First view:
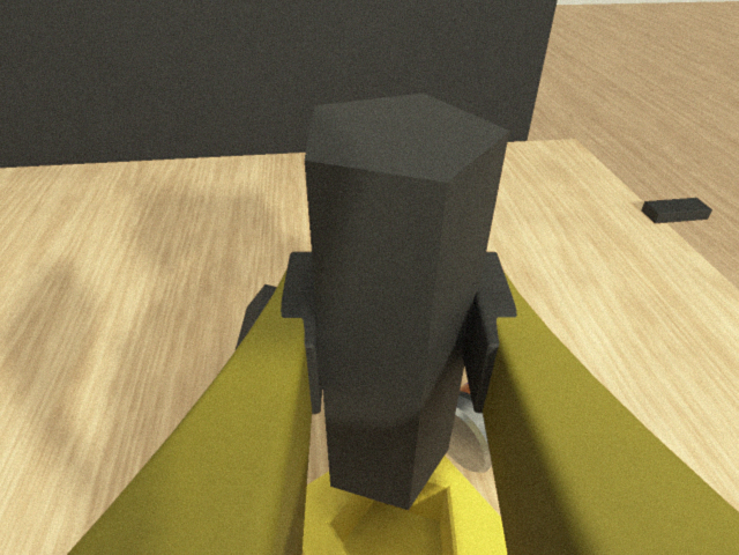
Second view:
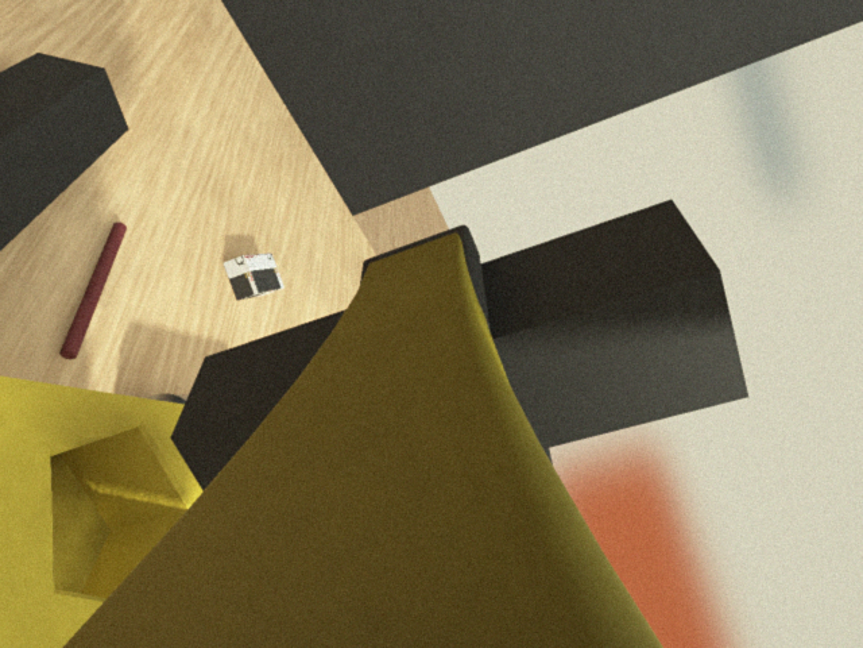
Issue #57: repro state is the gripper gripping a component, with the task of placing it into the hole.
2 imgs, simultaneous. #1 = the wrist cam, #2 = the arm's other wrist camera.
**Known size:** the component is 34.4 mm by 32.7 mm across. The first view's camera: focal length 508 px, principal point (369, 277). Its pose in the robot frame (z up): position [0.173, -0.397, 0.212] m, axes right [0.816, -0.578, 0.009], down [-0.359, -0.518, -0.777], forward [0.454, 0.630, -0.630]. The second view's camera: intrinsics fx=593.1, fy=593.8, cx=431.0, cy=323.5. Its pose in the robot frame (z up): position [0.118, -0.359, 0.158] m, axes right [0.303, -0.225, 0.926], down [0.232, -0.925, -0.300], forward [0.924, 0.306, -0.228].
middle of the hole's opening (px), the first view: (396, 522)
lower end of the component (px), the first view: (384, 450)
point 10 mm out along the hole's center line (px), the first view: (398, 506)
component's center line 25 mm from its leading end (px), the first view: (386, 394)
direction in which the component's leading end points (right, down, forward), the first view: [-0.01, 0.77, 0.64]
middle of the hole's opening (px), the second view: (125, 513)
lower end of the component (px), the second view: (232, 440)
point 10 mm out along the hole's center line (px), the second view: (165, 502)
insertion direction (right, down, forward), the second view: [-0.93, 0.30, 0.23]
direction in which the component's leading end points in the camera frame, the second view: [-0.93, 0.30, 0.23]
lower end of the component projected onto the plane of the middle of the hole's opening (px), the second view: (126, 472)
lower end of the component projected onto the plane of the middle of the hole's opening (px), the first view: (381, 498)
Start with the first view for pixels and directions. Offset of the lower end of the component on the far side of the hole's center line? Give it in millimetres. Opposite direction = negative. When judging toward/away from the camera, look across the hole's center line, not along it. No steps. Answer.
7.0
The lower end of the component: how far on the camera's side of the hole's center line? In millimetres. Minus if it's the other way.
-7.0
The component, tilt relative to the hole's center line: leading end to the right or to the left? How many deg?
0°
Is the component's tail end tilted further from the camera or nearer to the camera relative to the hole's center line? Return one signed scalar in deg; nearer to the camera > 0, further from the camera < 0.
0
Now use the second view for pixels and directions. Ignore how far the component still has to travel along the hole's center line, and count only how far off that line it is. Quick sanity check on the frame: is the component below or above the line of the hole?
Above
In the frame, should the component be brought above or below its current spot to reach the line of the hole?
Below
